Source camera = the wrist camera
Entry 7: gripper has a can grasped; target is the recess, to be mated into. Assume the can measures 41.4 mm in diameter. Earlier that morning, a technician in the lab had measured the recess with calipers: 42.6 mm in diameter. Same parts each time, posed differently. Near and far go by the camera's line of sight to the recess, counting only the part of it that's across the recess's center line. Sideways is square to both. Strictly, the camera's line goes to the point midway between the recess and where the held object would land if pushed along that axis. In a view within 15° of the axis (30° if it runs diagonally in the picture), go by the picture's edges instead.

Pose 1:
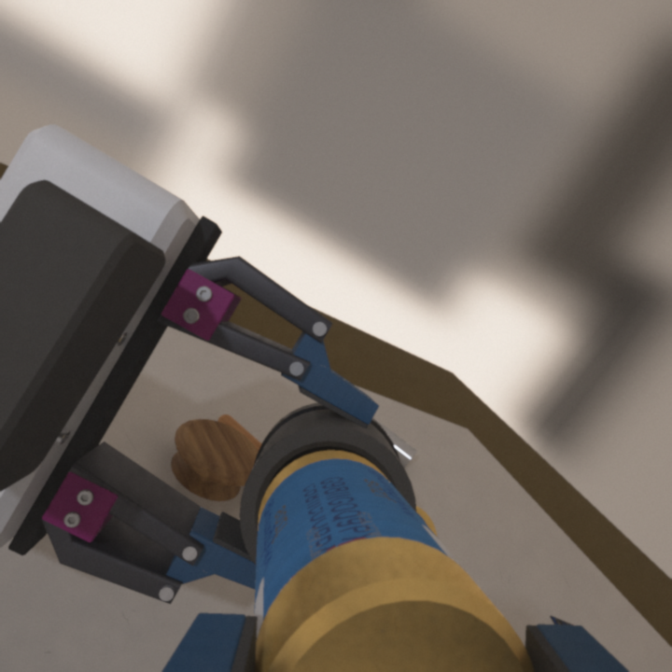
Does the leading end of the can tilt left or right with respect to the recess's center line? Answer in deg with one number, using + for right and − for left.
-7

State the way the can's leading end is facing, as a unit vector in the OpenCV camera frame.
[-0.14, 0.00, 0.99]

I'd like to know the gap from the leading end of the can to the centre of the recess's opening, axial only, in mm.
10.2

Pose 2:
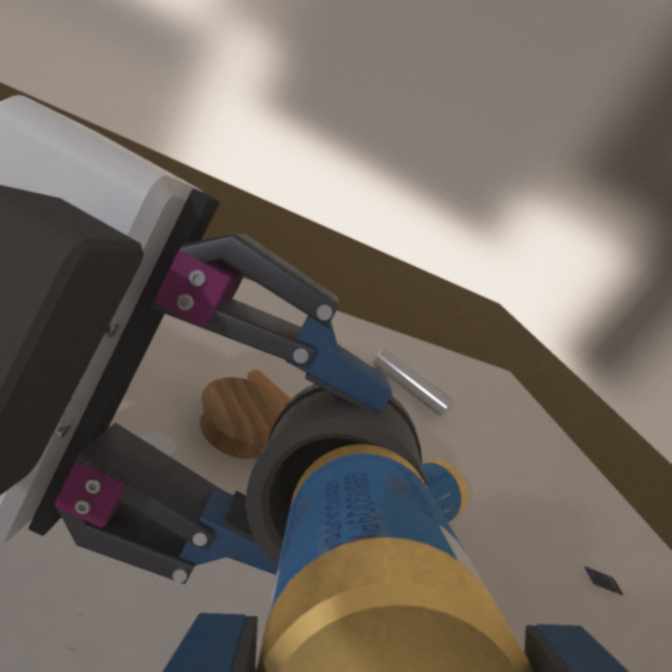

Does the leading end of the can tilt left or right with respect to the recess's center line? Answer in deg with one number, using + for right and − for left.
-4

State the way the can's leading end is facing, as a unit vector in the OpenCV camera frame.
[-0.01, -0.03, 1.00]

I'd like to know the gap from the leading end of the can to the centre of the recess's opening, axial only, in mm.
2.6

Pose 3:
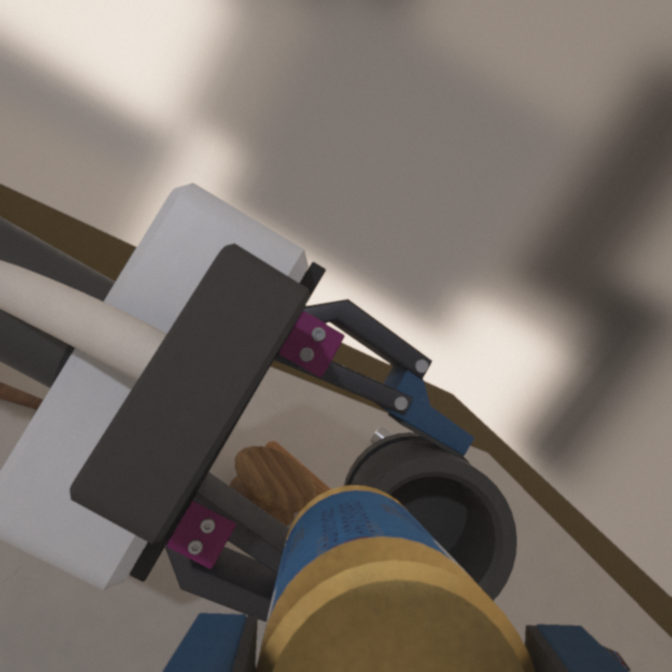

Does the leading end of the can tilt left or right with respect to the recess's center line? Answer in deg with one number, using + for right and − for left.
-3

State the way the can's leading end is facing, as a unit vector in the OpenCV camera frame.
[-0.04, 0.16, 0.99]

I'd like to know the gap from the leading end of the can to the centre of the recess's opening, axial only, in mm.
19.6

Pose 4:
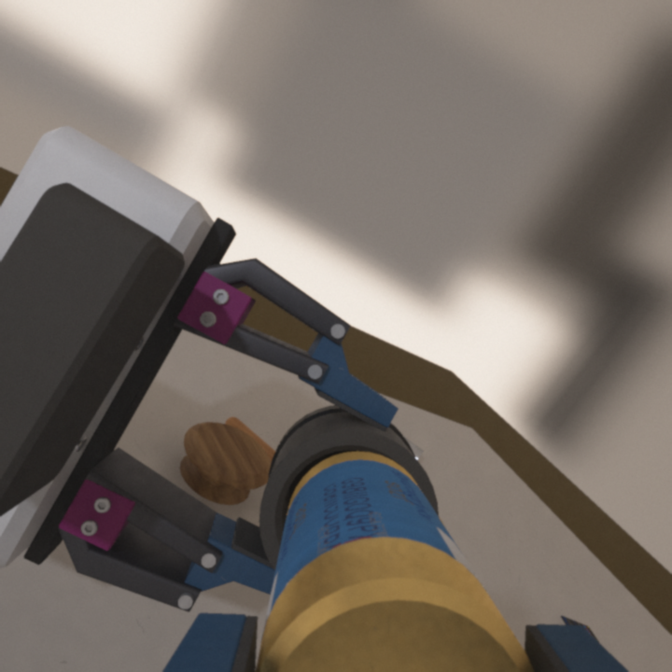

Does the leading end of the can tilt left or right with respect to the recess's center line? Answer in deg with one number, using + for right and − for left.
0

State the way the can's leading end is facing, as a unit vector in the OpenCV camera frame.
[-0.03, 0.00, 1.00]

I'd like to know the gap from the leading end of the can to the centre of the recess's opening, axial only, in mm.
7.2

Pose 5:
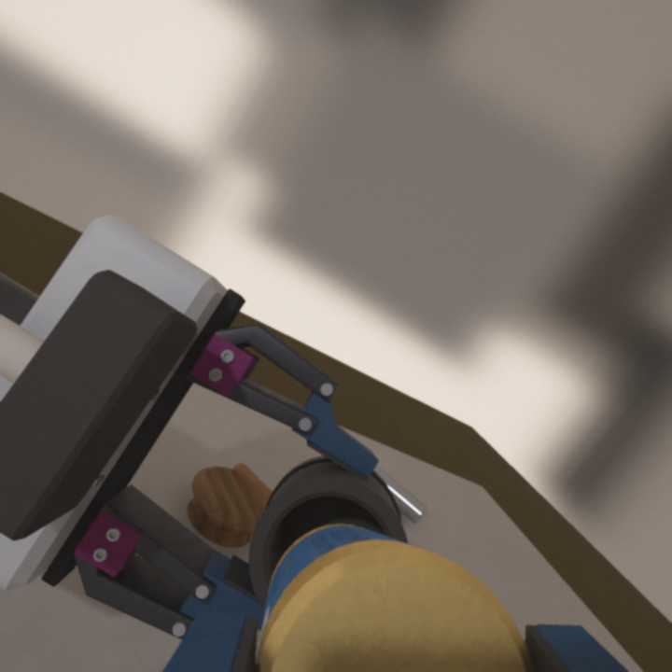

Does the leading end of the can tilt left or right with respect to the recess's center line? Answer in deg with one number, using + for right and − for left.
-6

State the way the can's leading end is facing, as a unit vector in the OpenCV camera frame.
[-0.10, 0.32, 0.94]

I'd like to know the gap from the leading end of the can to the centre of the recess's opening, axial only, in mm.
28.4

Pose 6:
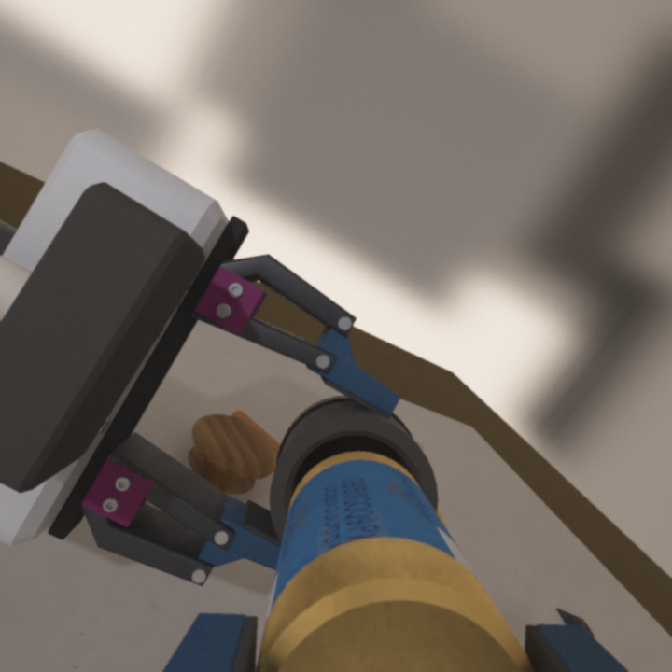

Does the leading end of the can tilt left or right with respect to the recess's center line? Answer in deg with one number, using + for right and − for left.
0

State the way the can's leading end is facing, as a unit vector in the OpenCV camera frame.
[-0.02, 0.00, 1.00]

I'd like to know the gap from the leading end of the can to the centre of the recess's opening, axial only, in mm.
17.2

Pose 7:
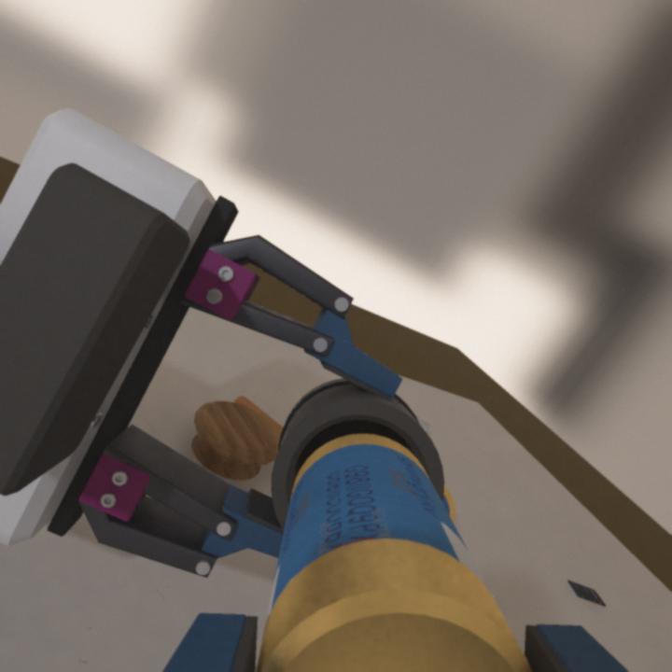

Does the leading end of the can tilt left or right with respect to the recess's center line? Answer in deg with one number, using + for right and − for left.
1

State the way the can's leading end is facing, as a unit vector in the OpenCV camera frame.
[-0.01, -0.08, 1.00]

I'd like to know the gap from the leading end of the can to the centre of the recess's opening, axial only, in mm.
12.7
